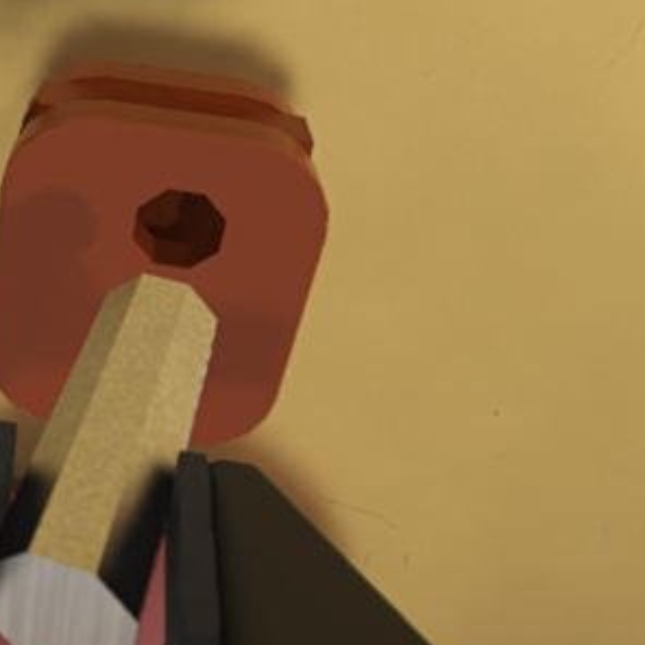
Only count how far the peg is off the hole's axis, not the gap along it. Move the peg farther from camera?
Yes
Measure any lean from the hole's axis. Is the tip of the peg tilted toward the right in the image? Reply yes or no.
yes
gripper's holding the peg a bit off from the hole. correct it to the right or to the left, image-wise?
to the right
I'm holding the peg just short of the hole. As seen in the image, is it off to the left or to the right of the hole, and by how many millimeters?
To the left, 2 mm
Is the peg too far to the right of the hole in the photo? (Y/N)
N
